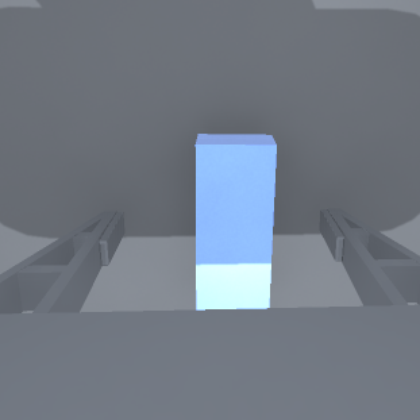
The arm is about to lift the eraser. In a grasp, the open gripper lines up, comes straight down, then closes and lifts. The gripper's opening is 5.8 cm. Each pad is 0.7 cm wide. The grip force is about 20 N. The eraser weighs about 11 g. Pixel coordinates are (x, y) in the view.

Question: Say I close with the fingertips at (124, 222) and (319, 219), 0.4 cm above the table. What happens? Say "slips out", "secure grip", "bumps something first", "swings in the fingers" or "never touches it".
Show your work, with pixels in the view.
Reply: Way in: clear.
The fingers overlap it by 0.8 cm from their tips.
Width at the pads: 2.0 cm
Once gripped, the pads press on it head-on.
Weight: about 11 g
Center of mass: (233, 227), 0.1 cm horizontally from the middle of where it's gripped
The pads can hold that.
Answer: secure grip
